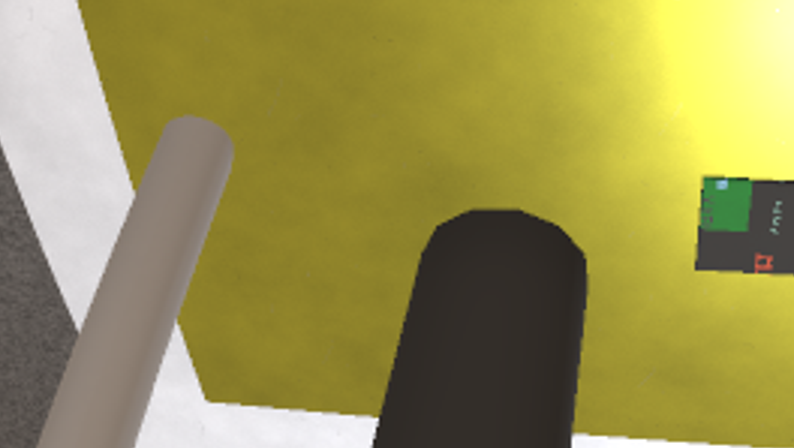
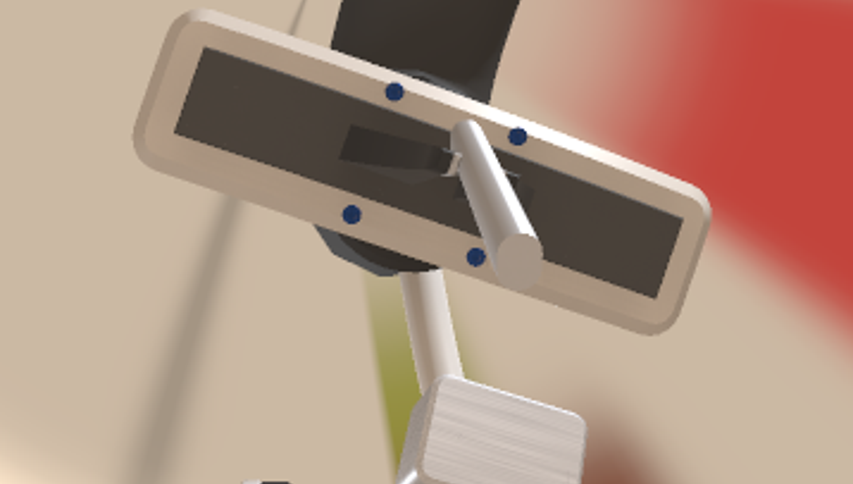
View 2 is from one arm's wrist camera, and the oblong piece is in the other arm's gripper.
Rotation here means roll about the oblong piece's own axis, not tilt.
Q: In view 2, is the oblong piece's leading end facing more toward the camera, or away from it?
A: toward
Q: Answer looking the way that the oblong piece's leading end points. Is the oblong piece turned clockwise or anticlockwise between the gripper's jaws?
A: clockwise
